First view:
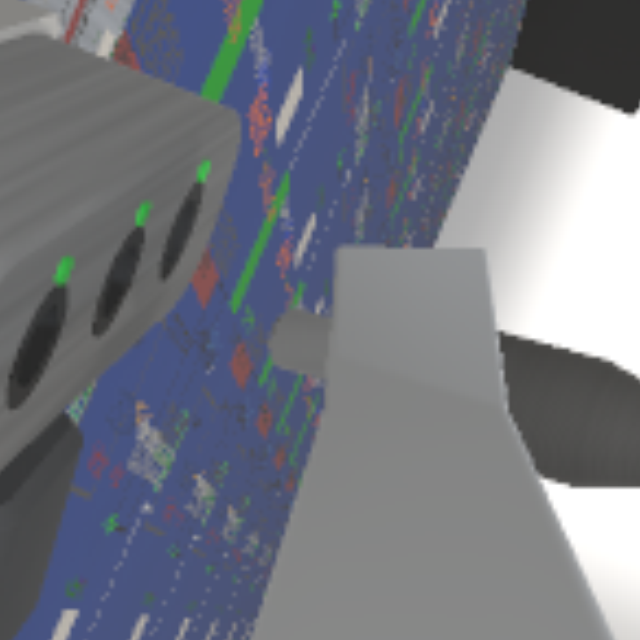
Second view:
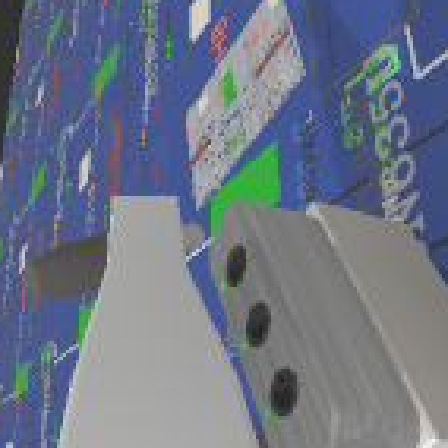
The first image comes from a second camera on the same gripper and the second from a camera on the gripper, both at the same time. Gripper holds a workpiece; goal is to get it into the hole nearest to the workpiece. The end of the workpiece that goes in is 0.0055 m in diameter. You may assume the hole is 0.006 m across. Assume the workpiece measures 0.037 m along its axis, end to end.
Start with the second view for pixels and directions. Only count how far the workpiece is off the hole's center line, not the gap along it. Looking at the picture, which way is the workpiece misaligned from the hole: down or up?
Up
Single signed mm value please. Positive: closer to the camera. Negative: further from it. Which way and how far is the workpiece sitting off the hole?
3.0
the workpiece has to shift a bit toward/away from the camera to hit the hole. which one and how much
away, 3.0 mm
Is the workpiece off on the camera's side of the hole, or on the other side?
the camera's side
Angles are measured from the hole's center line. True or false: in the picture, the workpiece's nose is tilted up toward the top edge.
True
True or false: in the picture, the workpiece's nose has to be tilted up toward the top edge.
False
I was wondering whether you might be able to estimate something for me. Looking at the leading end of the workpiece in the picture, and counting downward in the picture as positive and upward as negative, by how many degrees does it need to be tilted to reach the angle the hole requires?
+22°
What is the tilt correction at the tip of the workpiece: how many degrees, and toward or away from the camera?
9° toward the camera
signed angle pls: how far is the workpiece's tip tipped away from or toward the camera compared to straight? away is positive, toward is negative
+9°
